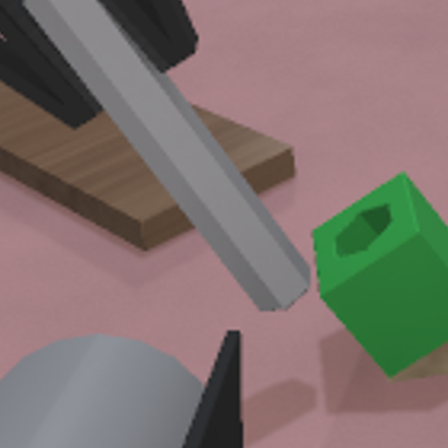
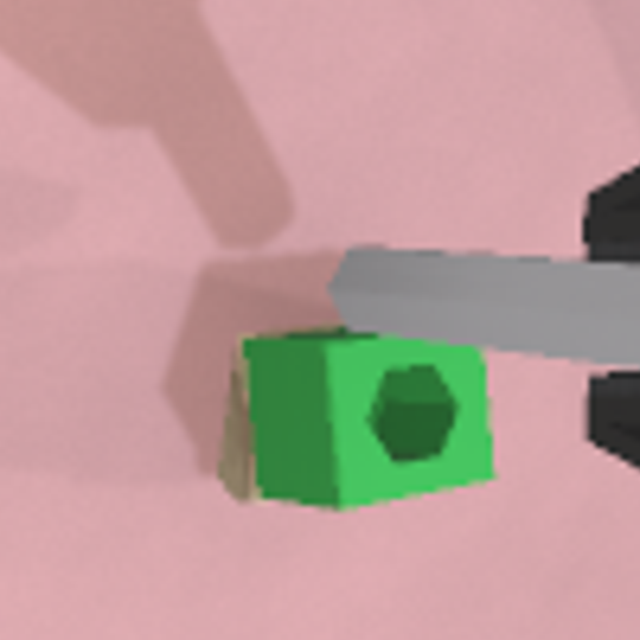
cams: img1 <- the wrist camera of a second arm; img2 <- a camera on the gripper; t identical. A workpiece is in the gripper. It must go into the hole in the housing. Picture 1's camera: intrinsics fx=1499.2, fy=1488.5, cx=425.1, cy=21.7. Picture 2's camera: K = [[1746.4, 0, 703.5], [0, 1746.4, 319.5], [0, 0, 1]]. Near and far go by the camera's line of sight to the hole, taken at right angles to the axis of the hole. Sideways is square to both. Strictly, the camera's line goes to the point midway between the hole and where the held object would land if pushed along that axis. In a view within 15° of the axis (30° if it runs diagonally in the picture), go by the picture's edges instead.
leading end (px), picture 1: x=288, y=292
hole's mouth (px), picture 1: x=362, y=230
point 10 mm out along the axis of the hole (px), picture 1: x=324, y=184
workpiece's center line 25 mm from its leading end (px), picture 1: x=195, y=169
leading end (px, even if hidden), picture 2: x=365, y=288
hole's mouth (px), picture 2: x=414, y=413
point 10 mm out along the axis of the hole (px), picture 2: x=466, y=416
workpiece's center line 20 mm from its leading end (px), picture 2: x=472, y=298
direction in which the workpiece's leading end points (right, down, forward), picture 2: [-0.65, -0.06, 0.75]
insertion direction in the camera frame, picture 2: [-0.65, 0.00, 0.76]
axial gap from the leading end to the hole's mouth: 0.4 mm
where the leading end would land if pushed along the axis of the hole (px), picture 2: x=364, y=288
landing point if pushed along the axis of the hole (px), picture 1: x=289, y=294
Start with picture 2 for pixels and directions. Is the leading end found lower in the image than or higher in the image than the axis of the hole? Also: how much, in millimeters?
12.9 mm higher
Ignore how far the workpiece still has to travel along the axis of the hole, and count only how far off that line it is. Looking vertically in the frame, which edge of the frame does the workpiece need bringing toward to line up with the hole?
The bottom edge
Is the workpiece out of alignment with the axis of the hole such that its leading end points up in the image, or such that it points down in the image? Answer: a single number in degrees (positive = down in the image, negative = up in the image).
-4
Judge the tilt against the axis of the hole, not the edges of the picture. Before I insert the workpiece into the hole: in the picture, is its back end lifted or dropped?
Dropped
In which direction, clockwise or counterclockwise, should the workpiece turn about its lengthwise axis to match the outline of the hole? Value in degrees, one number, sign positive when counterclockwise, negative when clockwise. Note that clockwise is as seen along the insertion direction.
6
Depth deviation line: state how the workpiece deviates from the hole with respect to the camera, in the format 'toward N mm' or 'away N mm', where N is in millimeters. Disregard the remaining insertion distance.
toward 6.5 mm
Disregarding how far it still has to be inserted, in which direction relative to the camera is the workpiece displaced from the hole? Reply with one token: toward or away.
toward
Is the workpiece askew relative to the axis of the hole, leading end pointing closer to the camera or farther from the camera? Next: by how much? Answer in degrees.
0°
